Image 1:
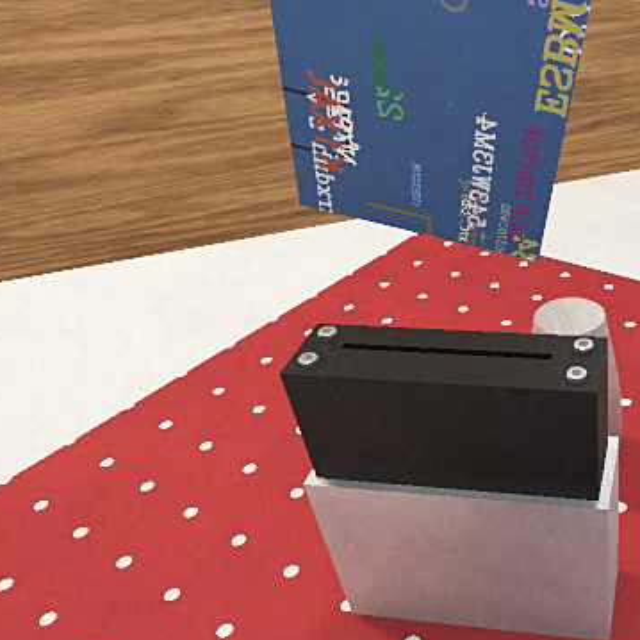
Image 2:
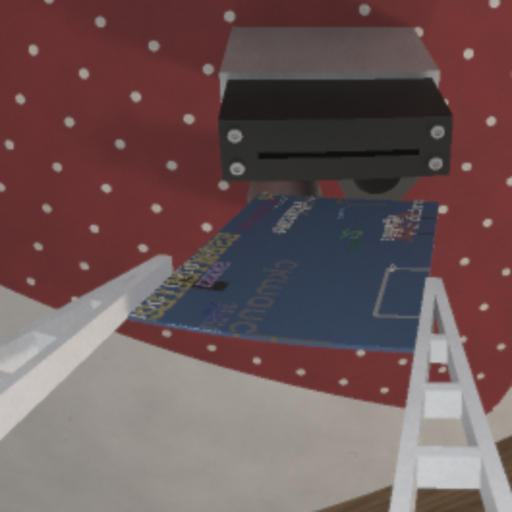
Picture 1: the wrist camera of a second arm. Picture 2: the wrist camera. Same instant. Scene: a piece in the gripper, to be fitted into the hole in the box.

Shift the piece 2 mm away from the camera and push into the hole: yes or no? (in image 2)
No. Swing the piece's tail end 13 degrees right and 16 degrees away from the camera, pivoting on its tip. Then make that move, and push it straight in.
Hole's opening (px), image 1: (445, 351)
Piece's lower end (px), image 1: (420, 232)
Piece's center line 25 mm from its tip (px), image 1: (422, 135)
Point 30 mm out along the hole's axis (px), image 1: (425, 242)
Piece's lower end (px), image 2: (347, 199)
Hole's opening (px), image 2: (339, 154)
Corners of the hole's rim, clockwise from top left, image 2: (257, 152), (419, 148), (418, 154), (258, 158)
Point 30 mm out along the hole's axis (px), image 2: (346, 200)
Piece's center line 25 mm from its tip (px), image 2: (330, 227)
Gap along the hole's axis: 33 mm
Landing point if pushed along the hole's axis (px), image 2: (338, 148)
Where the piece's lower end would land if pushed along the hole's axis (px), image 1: (442, 356)
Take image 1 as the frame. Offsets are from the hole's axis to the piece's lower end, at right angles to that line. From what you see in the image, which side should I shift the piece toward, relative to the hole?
The right
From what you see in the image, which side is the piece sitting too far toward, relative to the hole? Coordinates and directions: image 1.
The left
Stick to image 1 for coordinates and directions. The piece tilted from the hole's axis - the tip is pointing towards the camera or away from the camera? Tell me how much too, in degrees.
19 degrees away
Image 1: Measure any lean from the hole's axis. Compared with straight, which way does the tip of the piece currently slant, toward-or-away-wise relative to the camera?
Away from the camera
